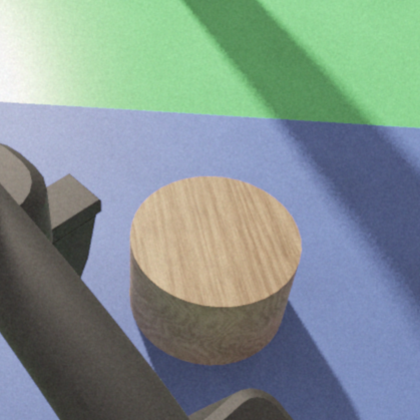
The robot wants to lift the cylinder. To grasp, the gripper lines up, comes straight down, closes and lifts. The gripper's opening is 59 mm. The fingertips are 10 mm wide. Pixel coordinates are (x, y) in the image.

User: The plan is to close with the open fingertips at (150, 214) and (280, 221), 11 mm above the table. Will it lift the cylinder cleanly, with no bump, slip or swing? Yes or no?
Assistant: No
